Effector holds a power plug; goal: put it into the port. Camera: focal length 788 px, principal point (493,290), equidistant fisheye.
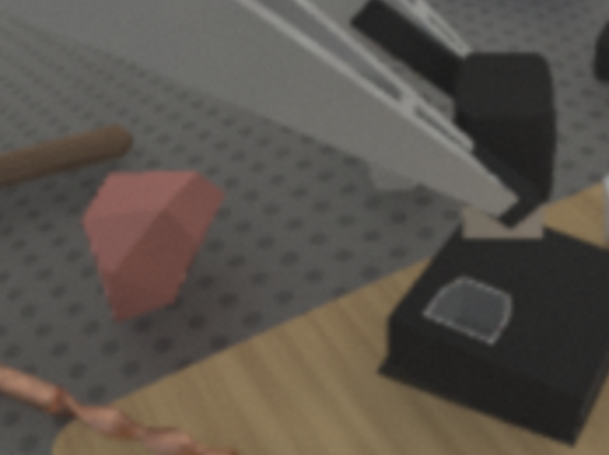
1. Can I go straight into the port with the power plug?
Not yet. Tilt the power plug's tail end 4.4° to the right and 12.8° further from the camera, pivoting on its leading end. Turn it 25.4° clockwise, as seen from its tail end. Shift the power plug 4.0 mm to the left and 1.6 mm further from the camera. Then guide it straight in.
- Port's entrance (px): (472,307)
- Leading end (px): (502,211)
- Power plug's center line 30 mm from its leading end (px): (504,107)
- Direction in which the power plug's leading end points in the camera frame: [0.00, 0.53, 0.85]
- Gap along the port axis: 31.3 mm
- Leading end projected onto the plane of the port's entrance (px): (488,314)
